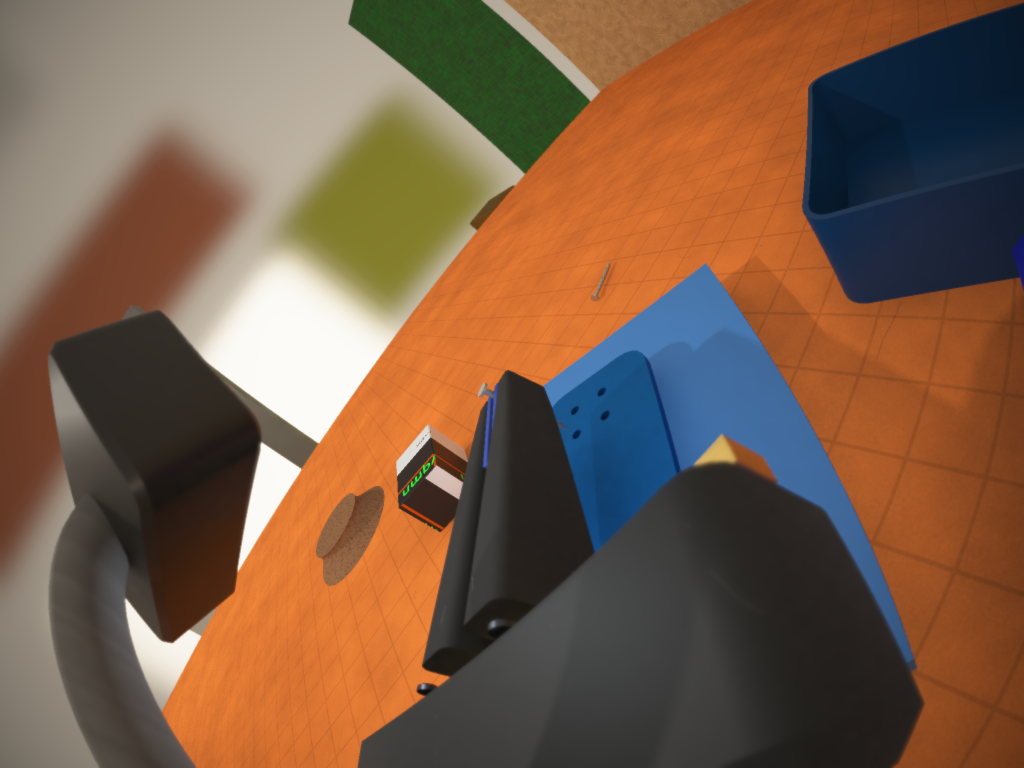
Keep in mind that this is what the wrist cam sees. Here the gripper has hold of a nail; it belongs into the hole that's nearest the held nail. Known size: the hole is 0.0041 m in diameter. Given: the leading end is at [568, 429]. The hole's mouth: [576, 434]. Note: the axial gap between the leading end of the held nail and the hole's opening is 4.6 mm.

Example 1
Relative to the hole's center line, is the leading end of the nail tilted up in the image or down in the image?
up

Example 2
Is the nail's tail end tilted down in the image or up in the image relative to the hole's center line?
down

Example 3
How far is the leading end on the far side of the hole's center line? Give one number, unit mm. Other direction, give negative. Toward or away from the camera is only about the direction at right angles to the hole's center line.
-0.8

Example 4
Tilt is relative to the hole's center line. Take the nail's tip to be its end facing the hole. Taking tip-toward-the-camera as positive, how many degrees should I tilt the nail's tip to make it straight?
-8 degrees
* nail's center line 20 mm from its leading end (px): [519, 407]
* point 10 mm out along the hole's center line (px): [558, 419]
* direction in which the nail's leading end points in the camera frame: [0.88, 0.41, 0.25]
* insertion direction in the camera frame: [0.71, 0.58, 0.40]
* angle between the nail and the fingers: 90 degrees
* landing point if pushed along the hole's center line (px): [576, 435]
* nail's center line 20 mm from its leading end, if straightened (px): [529, 397]
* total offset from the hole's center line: 0.9 mm
